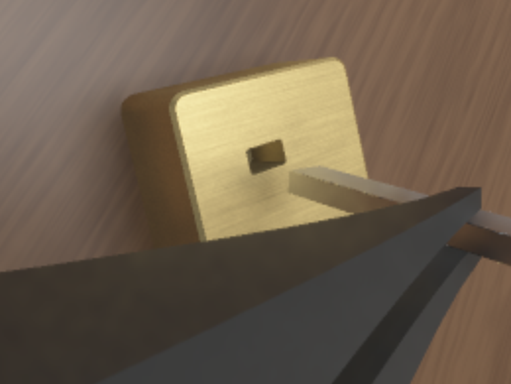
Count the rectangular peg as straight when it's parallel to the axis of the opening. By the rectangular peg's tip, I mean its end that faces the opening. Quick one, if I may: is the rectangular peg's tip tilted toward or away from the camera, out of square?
Toward

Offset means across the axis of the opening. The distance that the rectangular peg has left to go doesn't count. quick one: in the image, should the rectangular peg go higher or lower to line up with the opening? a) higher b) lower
a

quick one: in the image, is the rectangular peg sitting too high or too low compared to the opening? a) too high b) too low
b

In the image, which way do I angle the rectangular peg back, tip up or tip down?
Tip down

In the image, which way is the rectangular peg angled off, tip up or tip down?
Tip up

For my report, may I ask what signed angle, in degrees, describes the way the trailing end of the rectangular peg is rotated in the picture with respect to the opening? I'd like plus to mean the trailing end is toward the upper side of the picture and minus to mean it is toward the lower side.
-7°

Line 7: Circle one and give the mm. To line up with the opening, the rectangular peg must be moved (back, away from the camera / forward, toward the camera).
Forward, toward the camera, 3.3 mm

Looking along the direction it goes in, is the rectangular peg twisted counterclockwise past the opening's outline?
No.

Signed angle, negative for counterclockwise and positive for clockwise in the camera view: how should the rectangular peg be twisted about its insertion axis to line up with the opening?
-11°
